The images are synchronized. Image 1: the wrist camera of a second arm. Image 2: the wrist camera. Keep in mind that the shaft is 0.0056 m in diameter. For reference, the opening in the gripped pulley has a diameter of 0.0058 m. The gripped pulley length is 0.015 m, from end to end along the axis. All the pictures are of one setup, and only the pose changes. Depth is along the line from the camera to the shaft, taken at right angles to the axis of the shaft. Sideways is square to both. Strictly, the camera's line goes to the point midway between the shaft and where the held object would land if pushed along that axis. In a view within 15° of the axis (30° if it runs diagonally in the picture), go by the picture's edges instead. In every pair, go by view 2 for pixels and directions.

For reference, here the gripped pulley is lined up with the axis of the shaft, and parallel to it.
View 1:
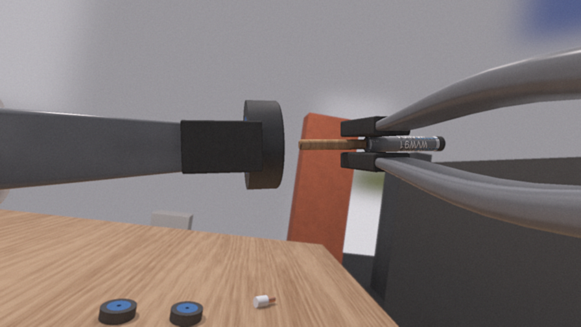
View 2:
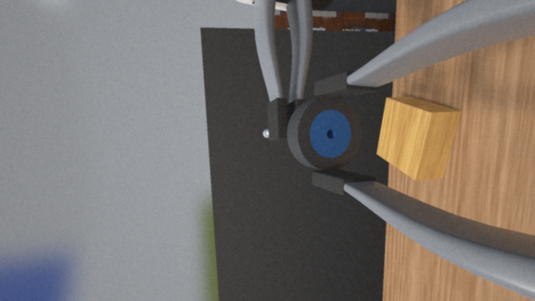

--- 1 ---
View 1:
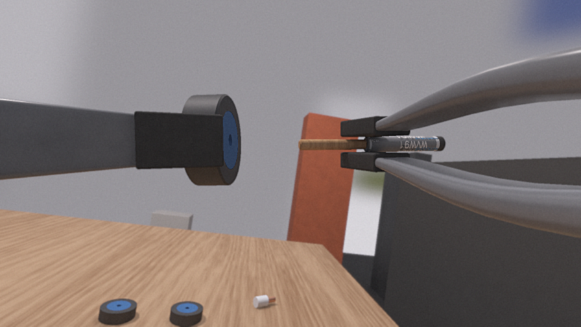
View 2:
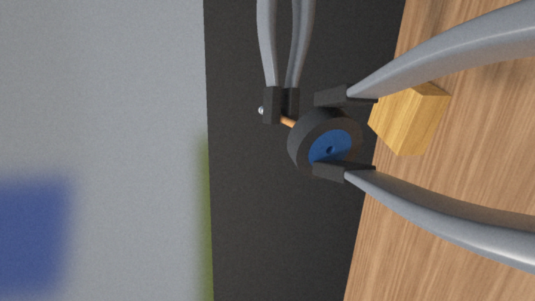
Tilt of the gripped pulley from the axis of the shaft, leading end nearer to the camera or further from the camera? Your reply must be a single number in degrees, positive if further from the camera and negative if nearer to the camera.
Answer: -7

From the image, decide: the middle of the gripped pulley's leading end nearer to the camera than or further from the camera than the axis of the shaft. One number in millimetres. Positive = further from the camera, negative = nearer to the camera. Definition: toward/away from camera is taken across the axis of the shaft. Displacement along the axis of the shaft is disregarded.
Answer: -3
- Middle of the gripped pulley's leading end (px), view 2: [318, 136]
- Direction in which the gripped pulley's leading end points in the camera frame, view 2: [-0.32, -0.56, 0.76]
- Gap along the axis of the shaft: 35 mm

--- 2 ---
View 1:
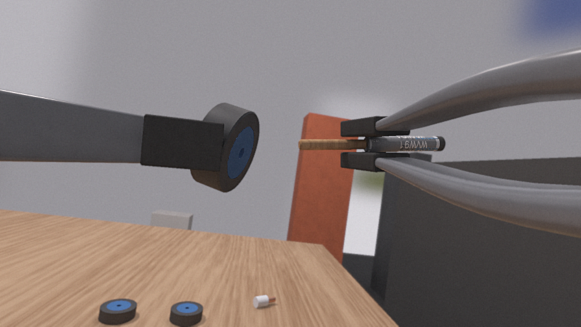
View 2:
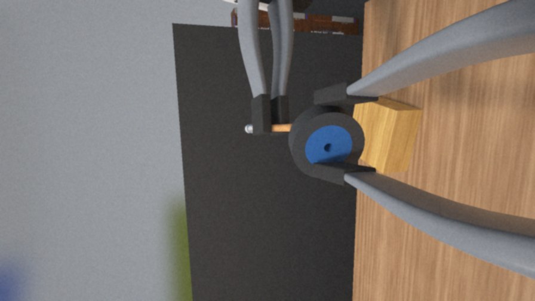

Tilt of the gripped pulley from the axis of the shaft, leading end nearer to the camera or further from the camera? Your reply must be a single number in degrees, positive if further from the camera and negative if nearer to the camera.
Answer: 21

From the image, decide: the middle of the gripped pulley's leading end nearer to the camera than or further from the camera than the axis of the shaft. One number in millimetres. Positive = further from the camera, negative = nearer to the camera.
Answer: 4
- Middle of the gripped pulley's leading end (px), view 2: [322, 136]
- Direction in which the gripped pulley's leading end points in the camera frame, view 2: [-0.10, -0.47, 0.88]
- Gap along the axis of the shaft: 29 mm

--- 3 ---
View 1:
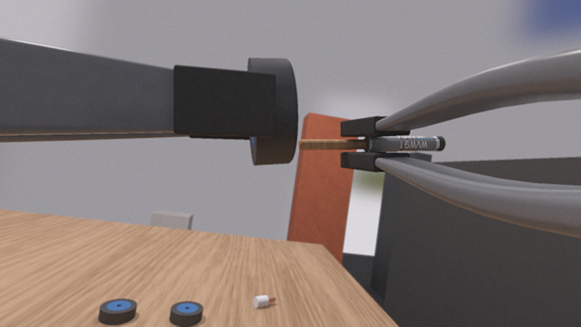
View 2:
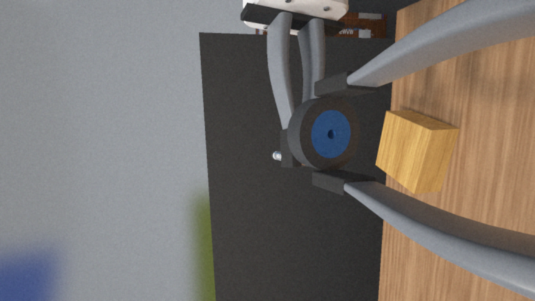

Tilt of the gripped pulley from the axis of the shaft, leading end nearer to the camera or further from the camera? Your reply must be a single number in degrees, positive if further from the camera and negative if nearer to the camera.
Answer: -2

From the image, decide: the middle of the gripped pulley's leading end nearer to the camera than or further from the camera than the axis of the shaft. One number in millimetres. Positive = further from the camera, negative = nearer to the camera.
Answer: -17
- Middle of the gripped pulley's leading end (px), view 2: [316, 133]
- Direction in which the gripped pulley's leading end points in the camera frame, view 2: [-0.42, -0.10, 0.90]
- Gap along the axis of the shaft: 11 mm

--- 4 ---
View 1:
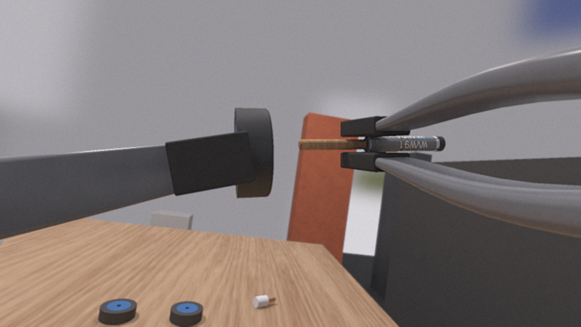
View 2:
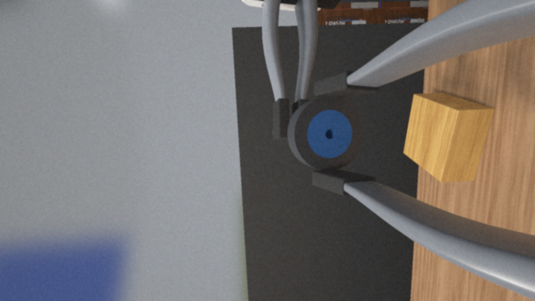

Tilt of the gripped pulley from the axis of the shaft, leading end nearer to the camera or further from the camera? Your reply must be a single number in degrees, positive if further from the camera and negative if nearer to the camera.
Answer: 0

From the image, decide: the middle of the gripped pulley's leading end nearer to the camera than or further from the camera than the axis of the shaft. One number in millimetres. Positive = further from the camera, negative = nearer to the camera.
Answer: 4
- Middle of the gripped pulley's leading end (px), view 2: [319, 133]
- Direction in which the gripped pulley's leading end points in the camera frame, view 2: [-0.22, -0.08, 0.97]
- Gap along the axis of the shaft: 17 mm

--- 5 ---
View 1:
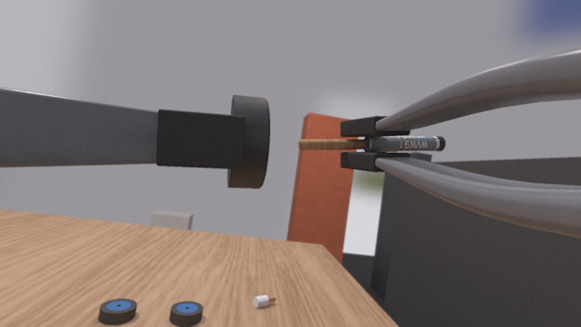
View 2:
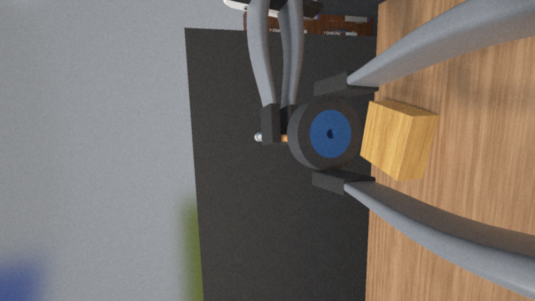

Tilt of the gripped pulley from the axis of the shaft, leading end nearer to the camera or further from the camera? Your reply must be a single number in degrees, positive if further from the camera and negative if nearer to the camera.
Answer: 4

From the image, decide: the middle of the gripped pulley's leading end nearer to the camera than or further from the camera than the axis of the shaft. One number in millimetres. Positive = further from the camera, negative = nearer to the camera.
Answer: -1
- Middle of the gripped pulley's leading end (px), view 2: [317, 134]
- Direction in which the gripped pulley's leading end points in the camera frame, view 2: [-0.35, -0.04, 0.93]
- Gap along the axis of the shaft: 19 mm
